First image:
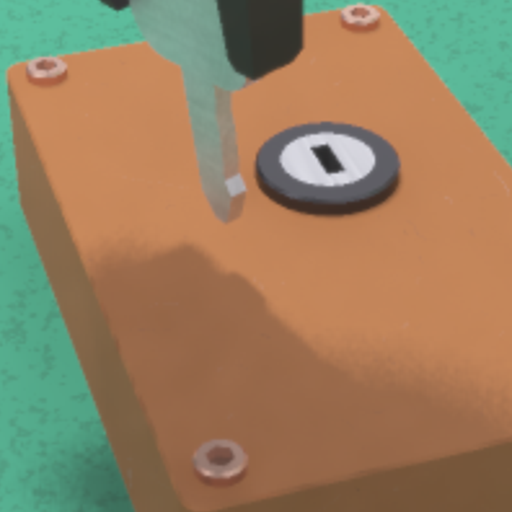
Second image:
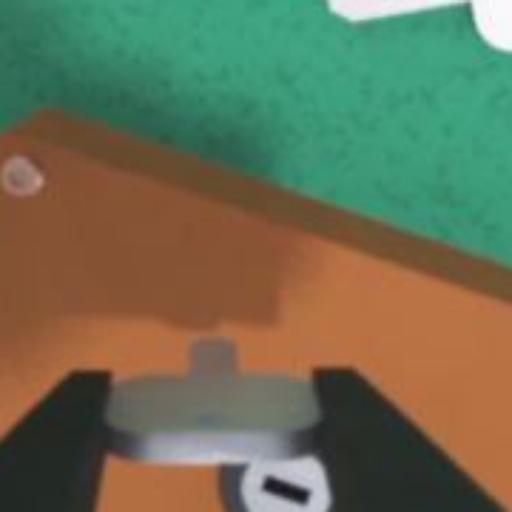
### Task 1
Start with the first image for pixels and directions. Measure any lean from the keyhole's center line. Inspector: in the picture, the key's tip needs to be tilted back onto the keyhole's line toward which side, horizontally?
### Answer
Left
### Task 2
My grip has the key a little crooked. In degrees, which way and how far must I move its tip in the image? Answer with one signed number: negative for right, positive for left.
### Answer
7°
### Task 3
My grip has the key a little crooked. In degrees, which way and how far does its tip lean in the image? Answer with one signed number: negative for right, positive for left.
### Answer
-7°
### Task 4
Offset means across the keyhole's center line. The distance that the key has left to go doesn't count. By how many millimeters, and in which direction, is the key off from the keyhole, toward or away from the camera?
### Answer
21.8 mm toward the camera
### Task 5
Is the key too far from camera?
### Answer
No
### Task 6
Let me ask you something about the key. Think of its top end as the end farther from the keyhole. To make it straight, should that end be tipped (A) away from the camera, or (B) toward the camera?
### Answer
B
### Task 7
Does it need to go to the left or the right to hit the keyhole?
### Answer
right
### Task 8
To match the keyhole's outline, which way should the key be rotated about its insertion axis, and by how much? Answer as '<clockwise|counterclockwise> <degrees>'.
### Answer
clockwise 19
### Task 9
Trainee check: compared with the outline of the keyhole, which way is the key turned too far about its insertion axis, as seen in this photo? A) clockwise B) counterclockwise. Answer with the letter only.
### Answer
B
